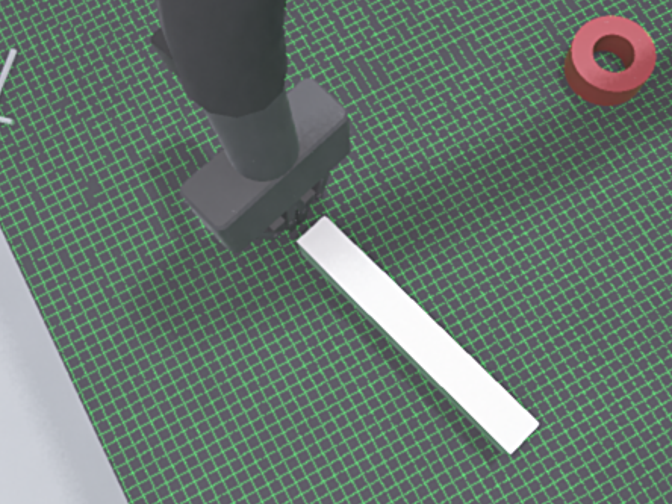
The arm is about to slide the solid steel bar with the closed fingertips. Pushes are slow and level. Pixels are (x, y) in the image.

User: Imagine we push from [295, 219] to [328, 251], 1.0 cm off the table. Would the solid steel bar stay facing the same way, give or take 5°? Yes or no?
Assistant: Yes
